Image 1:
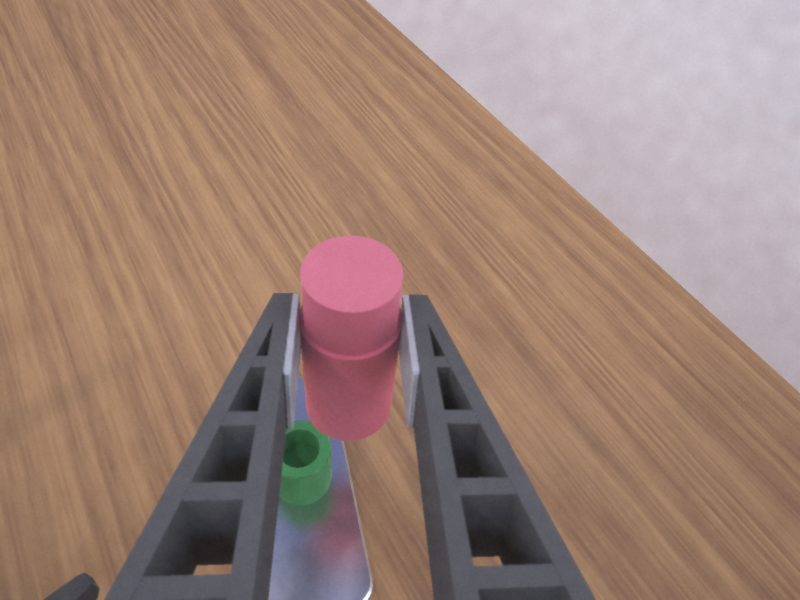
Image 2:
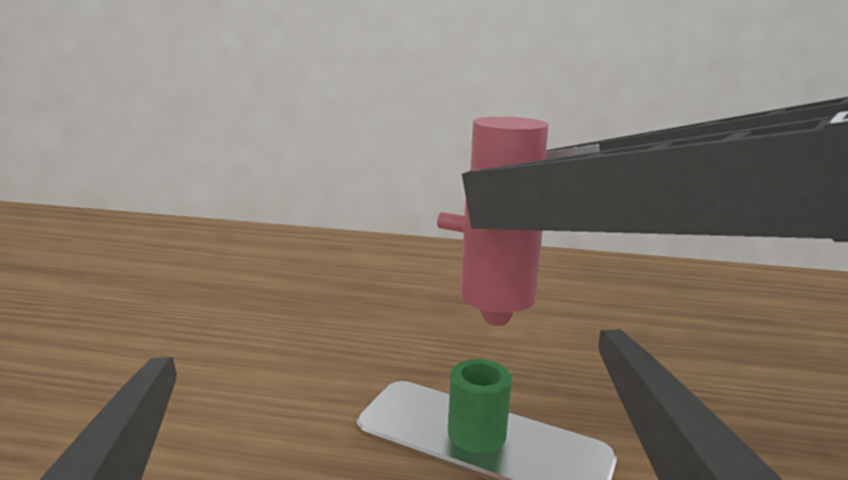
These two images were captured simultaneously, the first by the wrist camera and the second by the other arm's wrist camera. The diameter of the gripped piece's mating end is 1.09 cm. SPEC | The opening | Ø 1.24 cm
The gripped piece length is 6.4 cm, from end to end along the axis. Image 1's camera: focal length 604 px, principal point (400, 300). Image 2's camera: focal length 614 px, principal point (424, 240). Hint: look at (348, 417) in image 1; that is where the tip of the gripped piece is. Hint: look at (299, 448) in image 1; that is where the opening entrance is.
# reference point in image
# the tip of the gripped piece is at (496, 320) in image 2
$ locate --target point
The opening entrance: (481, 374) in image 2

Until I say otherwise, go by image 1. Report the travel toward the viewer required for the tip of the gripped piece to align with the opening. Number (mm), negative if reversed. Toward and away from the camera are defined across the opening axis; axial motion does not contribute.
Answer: 3.4
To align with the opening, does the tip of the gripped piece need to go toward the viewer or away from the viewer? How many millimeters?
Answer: Toward, 3.4 mm
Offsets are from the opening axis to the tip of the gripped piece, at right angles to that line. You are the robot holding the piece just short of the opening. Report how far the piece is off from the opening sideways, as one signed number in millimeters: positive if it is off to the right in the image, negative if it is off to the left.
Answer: +14.9 mm
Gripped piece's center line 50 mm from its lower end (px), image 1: (351, 312)
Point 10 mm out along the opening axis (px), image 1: (297, 433)
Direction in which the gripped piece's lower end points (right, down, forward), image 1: [-0.08, 0.63, 0.77]
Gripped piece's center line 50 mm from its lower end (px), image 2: (507, 169)
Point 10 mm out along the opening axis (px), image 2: (483, 346)
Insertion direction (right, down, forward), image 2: [-0.03, 0.94, 0.35]
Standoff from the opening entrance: 11.3 mm
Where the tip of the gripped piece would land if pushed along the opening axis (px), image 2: (493, 350)
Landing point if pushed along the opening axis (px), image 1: (348, 434)
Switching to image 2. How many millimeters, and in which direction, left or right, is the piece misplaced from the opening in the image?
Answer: 3.4 mm, right
